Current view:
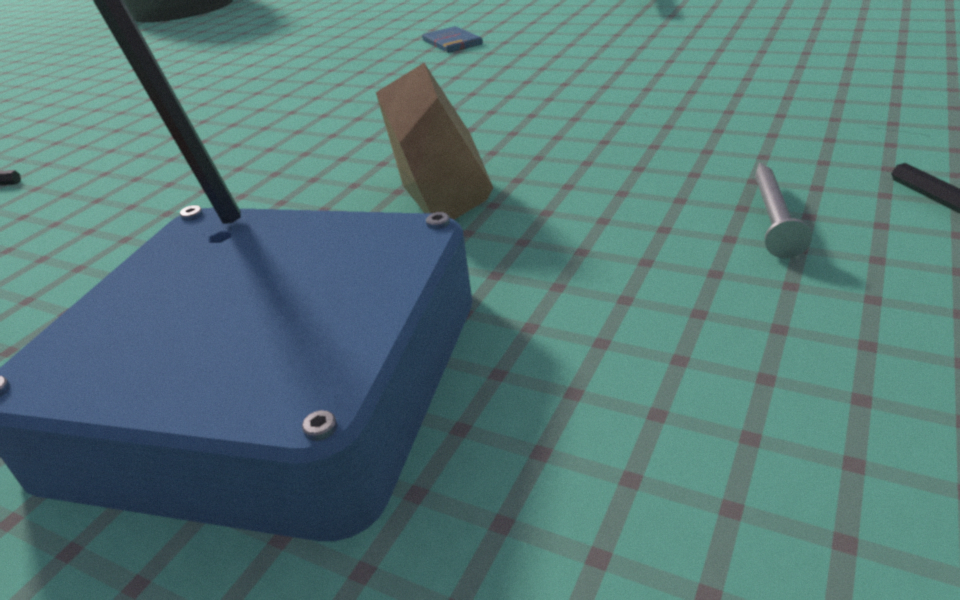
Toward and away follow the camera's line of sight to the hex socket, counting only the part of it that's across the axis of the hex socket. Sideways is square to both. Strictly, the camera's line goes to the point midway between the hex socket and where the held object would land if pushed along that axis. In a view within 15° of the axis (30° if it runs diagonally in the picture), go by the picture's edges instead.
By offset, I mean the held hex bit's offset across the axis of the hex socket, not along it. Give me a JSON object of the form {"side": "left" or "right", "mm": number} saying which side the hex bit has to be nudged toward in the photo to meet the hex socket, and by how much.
{"side": "left", "mm": 3.7}
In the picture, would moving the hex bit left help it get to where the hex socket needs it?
Yes
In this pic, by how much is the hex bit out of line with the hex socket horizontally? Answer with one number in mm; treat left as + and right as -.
-3.7 mm
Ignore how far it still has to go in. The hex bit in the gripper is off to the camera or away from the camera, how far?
Away from the camera, 4.3 mm.
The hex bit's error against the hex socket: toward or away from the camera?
Away
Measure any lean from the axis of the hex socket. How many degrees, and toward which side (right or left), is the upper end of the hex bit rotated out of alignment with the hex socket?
10° to the left
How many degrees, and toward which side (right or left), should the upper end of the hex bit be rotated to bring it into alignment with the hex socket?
10° to the right
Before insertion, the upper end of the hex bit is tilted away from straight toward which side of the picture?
Left
